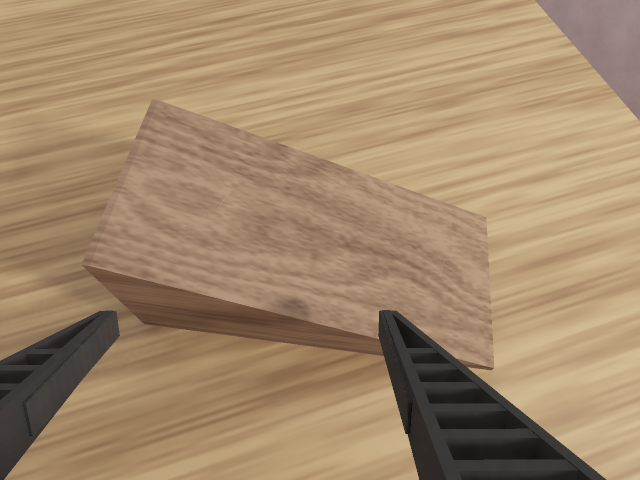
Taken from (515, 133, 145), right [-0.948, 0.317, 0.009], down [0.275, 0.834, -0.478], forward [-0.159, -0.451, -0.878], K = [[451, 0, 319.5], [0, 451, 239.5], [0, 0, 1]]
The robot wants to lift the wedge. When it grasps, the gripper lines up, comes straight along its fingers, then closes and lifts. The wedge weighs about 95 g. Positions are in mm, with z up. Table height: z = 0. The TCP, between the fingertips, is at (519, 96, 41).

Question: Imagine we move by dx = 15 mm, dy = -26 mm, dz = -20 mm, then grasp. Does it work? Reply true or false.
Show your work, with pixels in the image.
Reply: Open fingertips: (80, 280) and (290, 279)
Their height above the table: 22 mm
Way in: a finger hits the wedge at (289, 303).
Answer: false

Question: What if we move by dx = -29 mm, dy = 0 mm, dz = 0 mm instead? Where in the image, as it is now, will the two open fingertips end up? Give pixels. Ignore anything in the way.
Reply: (237, 287) and (486, 287)

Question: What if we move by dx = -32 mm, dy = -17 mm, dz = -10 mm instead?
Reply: (241, 245) and (457, 245)

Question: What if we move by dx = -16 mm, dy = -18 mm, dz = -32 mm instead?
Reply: (201, 288) and (392, 288)
